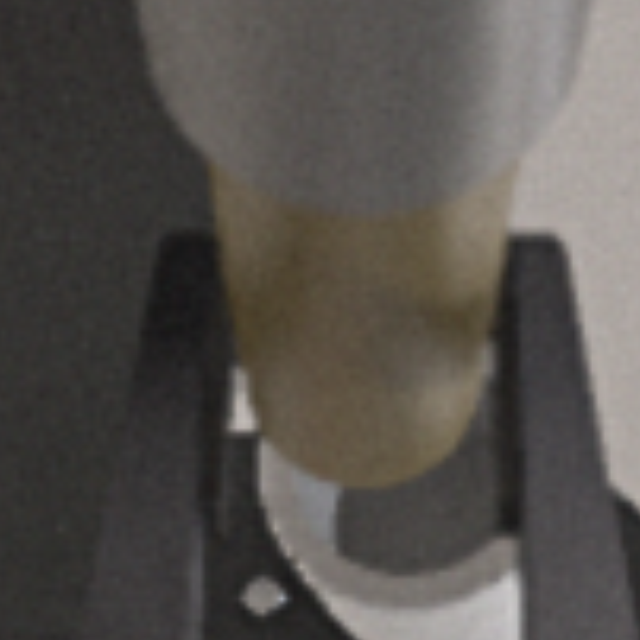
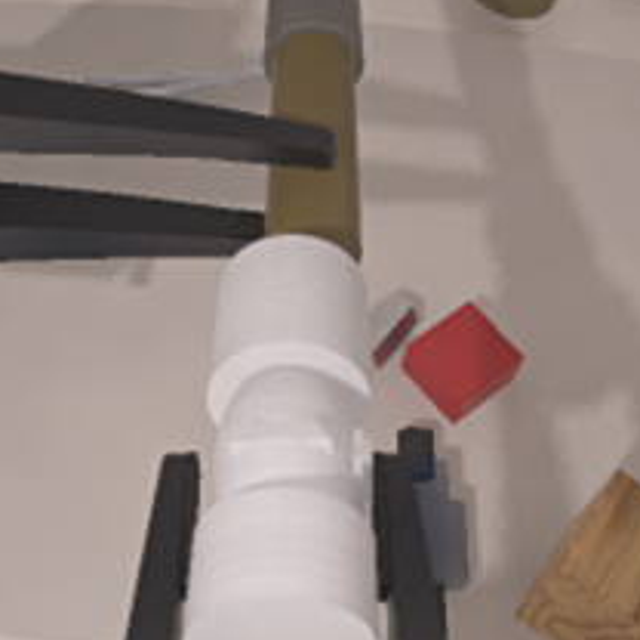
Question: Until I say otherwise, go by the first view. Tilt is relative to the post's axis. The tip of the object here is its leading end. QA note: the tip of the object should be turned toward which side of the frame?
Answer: Right
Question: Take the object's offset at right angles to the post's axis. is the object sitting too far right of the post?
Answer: yes
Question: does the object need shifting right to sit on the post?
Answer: no
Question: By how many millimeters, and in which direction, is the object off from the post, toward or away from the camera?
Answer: 2.7 mm toward the camera
